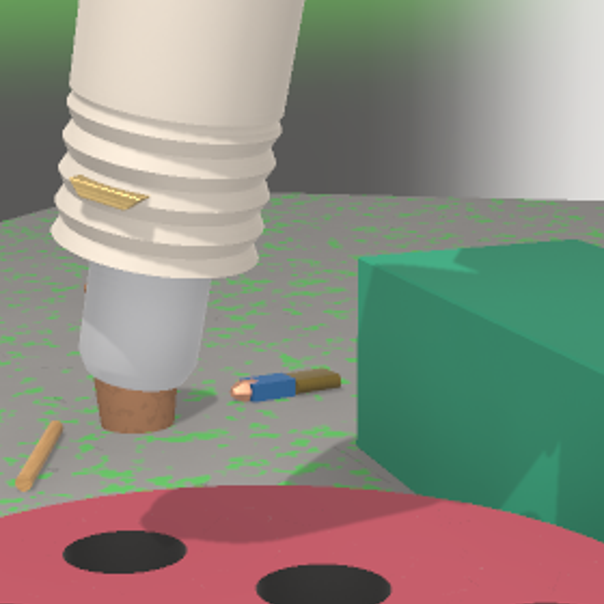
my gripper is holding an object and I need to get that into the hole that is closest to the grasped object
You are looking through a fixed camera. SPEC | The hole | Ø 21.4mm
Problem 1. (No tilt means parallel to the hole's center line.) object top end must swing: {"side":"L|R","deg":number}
{"side":"L","deg":10.0}
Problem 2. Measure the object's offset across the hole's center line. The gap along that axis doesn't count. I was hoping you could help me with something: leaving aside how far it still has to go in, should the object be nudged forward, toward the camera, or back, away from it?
forward
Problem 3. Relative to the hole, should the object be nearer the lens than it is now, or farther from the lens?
Nearer
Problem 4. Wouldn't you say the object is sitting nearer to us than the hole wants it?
No
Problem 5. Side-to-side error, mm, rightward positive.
3.0 mm
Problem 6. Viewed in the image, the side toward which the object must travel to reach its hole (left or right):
Left
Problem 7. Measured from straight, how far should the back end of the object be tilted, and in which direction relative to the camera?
8.4°, away from the camera
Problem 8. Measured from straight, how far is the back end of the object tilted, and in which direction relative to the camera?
8.4°, toward the camera
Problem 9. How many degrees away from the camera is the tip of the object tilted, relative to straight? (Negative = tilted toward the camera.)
8.4°
